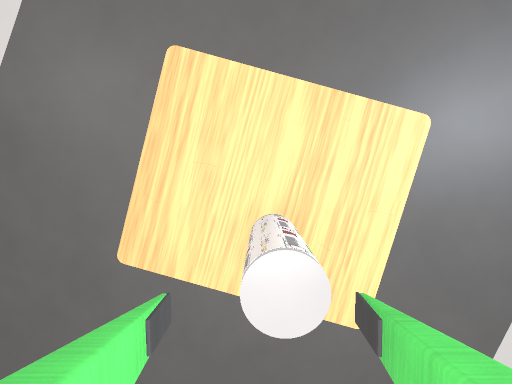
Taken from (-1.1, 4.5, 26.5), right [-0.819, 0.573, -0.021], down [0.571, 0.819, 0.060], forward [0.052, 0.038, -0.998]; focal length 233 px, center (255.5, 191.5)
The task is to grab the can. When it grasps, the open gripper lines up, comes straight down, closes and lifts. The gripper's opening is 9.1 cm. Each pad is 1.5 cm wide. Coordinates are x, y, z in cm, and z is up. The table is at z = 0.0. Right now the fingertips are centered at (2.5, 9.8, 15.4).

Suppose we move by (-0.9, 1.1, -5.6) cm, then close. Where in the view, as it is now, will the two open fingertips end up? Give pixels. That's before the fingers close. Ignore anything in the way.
(218, 270) and (342, 269)

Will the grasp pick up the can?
Yes

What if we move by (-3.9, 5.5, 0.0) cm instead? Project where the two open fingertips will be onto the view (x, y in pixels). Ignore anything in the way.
(298, 352) and (483, 353)
